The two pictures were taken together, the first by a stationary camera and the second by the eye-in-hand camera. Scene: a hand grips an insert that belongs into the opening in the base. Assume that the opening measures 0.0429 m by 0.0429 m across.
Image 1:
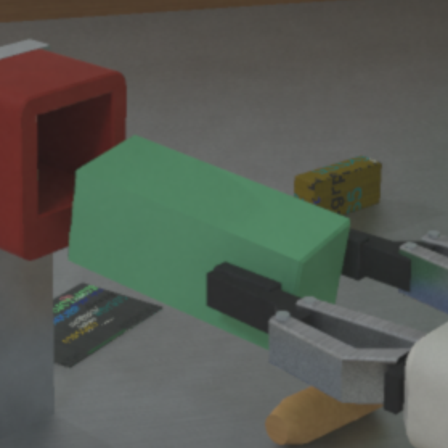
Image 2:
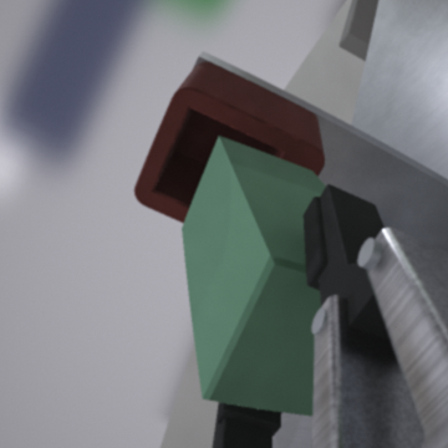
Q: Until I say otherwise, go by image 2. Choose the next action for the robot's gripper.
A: Swing the insert's tail end 12 degrees left and 9 degrees to the far side, pivoting on its tip. Turn it 2 degrees clockwise, as seen from its tail end. Shift the insert 15.2 mm left and 2.7 mm to the near side. Then slide it straight in.
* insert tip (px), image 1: (99, 195)
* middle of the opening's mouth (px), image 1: (76, 153)
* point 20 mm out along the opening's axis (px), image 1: (111, 165)
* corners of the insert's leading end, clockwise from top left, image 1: (76, 170), (130, 137), (120, 219), (67, 255)
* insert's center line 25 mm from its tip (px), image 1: (150, 217)
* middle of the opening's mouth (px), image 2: (215, 171)
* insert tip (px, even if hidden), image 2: (246, 198)
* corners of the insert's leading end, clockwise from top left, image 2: (220, 138), (307, 171), (269, 251), (185, 225)
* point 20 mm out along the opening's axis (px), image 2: (209, 193)
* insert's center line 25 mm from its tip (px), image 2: (257, 223)
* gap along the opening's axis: 12.2 mm
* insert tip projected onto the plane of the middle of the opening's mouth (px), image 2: (248, 184)
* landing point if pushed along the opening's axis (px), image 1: (78, 188)
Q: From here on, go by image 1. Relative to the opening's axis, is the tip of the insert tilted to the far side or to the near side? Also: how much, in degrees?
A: 15 degrees to the near side
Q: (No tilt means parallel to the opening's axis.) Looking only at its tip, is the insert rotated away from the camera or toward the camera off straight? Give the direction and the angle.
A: Toward the camera, 15°
